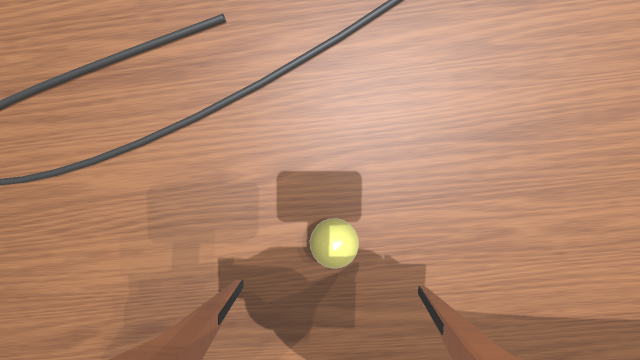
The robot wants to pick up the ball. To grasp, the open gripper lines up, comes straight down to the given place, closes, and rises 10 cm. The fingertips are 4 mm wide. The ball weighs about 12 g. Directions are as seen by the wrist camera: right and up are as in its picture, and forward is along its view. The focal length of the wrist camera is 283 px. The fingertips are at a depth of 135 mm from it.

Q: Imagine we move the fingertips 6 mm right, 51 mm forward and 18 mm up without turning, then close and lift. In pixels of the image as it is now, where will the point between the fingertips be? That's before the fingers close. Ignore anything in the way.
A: [336, 229]

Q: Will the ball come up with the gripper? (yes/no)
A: no
